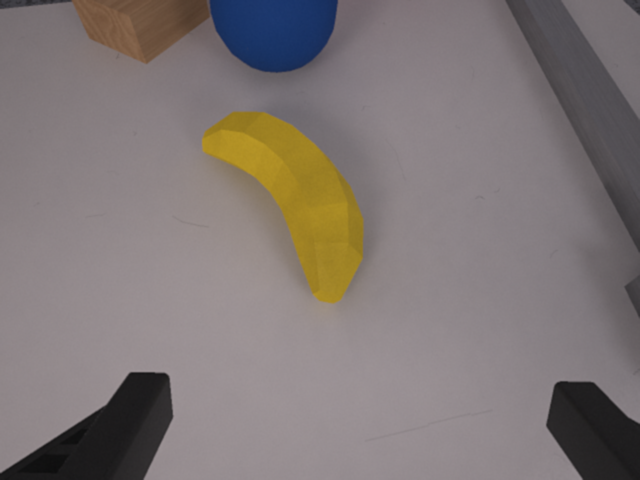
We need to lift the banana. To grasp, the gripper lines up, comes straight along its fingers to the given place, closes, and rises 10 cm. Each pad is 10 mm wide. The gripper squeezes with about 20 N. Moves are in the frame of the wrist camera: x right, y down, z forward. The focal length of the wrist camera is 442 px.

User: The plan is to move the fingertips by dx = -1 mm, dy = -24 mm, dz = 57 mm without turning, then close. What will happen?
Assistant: The fingers miss it, and close on air.
